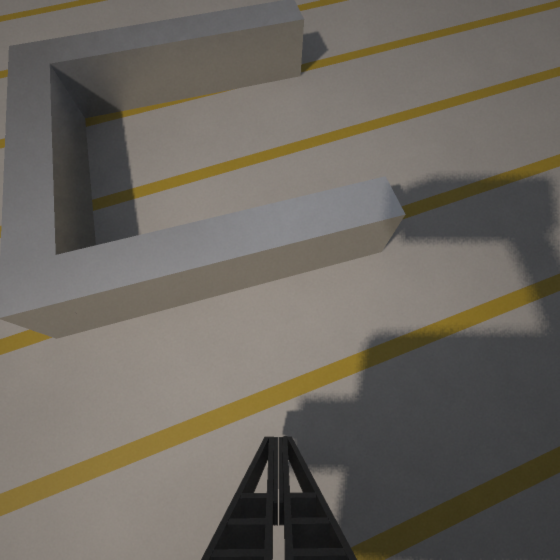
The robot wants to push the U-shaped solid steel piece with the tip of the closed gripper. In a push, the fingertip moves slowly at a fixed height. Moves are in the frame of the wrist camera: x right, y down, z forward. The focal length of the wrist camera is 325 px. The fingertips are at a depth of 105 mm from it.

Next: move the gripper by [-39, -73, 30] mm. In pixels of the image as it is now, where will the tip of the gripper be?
[185, 233]

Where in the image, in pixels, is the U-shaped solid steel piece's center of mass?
[155, 153]

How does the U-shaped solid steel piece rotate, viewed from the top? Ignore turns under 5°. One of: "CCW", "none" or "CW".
none
